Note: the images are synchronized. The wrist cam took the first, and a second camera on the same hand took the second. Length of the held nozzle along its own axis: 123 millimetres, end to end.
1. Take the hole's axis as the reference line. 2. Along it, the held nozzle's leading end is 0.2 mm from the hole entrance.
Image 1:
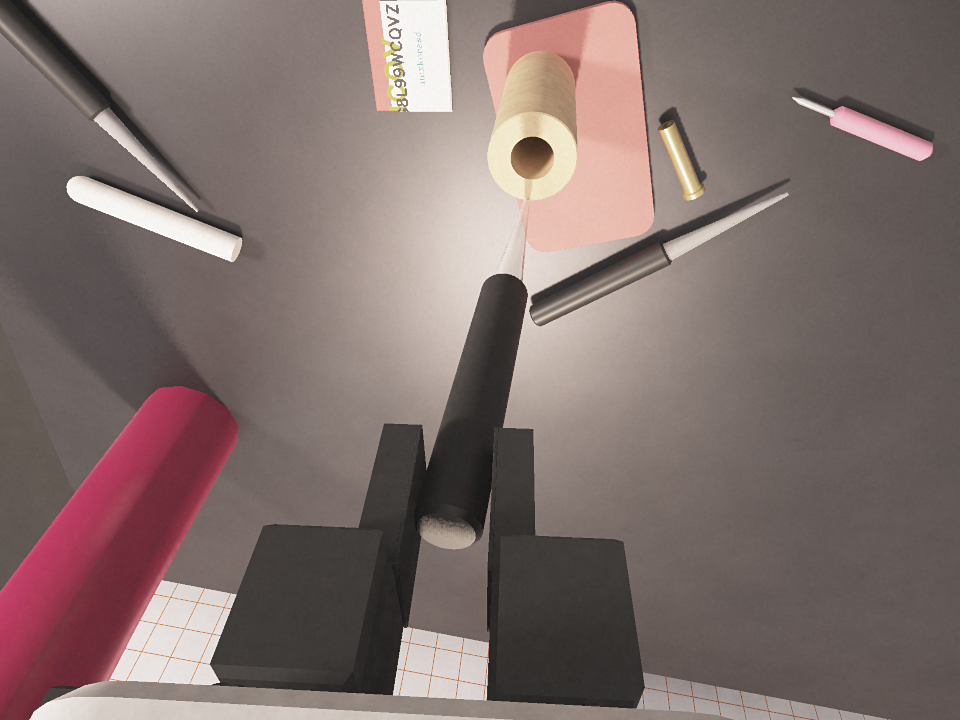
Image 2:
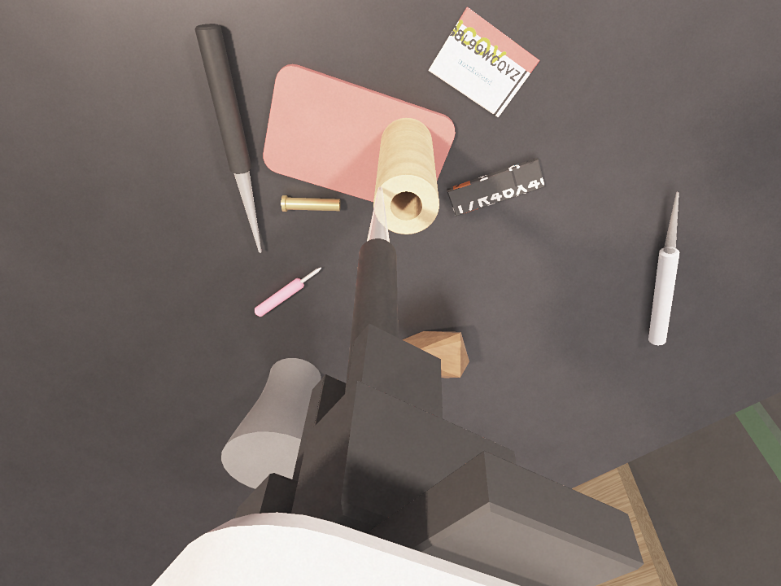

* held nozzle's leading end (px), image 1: (527, 199)
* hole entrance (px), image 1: (532, 158)
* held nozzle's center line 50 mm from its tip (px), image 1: (506, 286)
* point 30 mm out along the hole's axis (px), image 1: (527, 202)
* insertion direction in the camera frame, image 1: [0.11, -0.64, 0.76]
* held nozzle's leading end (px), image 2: (380, 188)
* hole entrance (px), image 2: (406, 206)
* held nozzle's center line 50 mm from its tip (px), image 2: (377, 249)
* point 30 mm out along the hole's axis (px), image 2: (406, 244)
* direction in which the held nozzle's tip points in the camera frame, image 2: [-0.01, -0.56, 0.83]
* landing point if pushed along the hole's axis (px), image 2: (380, 188)
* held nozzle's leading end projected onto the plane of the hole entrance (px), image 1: (527, 199)

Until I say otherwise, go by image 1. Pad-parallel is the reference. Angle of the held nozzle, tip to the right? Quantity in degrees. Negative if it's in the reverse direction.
6

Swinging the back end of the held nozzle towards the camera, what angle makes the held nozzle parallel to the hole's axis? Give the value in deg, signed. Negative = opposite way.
0

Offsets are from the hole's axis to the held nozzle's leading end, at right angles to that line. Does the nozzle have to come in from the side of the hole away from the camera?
Yes

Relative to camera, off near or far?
Far

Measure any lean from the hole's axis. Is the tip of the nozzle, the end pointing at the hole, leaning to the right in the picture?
Yes
